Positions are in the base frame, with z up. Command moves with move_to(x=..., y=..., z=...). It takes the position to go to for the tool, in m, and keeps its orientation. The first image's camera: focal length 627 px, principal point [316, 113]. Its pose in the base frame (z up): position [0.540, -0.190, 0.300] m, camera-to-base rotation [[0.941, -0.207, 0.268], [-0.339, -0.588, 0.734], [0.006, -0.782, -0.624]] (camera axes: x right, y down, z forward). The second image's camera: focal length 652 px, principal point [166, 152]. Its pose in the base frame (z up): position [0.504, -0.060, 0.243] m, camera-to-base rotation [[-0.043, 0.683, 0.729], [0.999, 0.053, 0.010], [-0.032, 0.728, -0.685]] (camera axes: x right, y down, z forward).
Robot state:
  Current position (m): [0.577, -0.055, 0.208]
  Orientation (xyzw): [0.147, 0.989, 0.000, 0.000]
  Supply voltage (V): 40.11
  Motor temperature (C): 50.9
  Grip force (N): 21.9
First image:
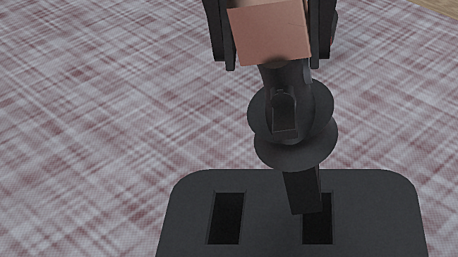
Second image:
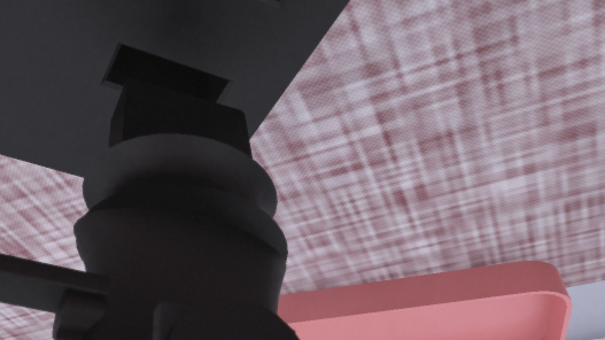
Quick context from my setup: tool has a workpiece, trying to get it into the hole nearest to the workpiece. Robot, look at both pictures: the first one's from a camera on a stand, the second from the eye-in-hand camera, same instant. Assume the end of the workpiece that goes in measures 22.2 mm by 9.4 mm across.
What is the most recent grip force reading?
21.9 N

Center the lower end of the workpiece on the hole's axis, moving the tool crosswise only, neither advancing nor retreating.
move_to(x=0.580, y=-0.057, z=0.208)

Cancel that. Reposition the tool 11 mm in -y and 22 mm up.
move_to(x=0.577, y=-0.066, z=0.230)
